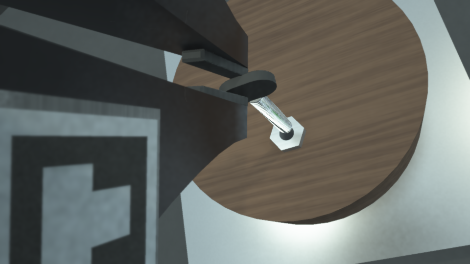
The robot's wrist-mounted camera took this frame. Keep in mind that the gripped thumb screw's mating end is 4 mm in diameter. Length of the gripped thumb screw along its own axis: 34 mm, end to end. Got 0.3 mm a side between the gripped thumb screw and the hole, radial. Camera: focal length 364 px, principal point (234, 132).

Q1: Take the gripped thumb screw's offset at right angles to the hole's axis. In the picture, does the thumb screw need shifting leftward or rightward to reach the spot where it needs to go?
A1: It needs shifting leftward.

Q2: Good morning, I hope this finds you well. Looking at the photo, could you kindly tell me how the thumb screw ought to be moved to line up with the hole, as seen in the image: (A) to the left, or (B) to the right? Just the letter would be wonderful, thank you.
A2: A
